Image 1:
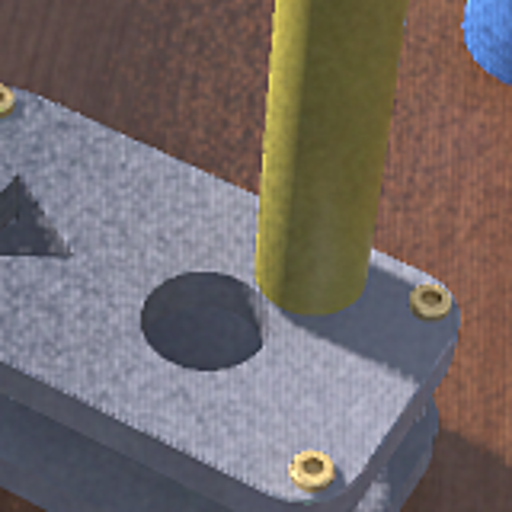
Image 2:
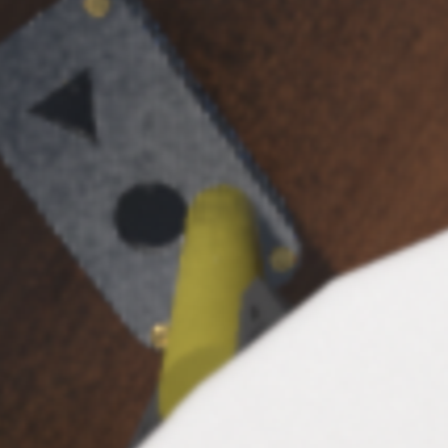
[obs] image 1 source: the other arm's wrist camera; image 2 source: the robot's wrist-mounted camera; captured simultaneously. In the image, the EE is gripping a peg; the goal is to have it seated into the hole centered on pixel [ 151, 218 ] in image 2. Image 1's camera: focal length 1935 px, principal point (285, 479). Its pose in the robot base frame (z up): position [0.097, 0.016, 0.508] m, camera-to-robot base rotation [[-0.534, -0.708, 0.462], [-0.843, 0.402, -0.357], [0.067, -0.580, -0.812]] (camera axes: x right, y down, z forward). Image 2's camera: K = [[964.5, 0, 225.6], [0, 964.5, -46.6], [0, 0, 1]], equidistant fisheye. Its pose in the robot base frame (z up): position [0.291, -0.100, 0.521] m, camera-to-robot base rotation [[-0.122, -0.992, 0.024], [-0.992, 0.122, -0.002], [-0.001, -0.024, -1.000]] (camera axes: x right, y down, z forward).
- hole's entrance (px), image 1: (205, 320)
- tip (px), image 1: (310, 272)
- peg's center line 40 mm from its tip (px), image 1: (336, 51)
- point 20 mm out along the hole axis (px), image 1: (210, 218)
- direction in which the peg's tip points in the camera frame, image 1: [-0.07, 0.58, 0.81]
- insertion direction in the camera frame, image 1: [-0.07, 0.58, 0.81]
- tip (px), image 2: (222, 218)
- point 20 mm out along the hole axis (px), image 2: (144, 242)
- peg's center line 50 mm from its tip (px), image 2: (221, 288)
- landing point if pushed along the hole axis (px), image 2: (222, 215)
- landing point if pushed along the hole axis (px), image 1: (309, 282)
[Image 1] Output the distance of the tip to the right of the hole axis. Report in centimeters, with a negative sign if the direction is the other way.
1.4
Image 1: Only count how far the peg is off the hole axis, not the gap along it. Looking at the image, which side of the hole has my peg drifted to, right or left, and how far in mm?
Right, 14 mm
